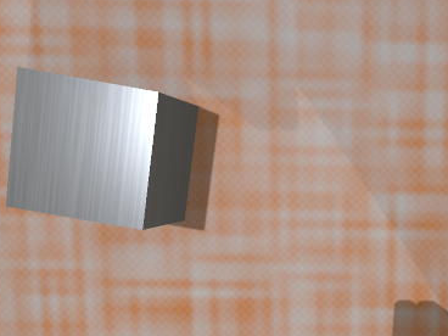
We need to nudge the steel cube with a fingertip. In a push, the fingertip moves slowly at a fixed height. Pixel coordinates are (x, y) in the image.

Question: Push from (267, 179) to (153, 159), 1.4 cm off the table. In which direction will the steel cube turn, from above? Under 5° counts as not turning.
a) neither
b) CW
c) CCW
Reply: a
